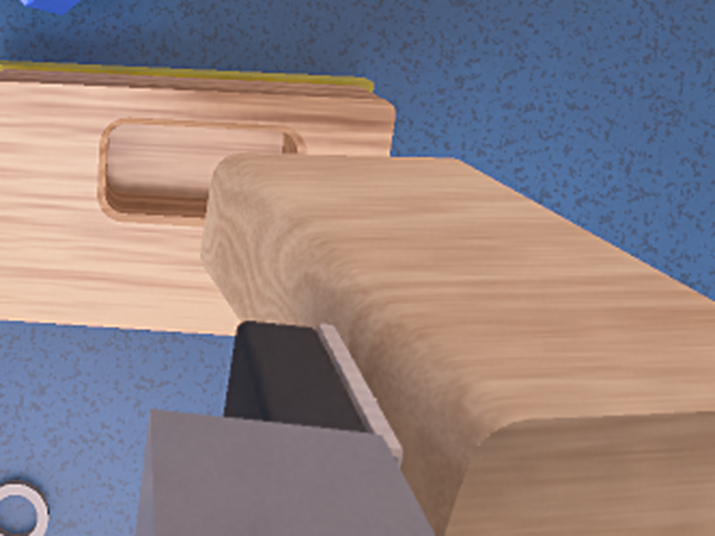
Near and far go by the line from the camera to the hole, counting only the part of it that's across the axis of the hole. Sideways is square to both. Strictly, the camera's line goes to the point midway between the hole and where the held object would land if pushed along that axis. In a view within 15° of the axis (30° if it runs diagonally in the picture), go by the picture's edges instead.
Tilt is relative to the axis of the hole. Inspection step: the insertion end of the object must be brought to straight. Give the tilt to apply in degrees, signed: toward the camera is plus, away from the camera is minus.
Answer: -12°
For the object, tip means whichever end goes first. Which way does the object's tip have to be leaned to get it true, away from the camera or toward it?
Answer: Away
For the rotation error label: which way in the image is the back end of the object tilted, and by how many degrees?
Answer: Right, 9°
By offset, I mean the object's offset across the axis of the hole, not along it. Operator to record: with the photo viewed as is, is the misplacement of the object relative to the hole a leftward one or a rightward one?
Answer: Rightward
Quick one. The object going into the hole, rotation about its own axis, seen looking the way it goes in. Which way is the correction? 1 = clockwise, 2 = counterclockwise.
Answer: 2
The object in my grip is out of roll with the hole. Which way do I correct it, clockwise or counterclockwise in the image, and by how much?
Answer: Counterclockwise, by 2°.
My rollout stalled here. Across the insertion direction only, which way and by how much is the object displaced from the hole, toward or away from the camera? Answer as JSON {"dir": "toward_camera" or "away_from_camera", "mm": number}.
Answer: {"dir": "toward_camera", "mm": 2}
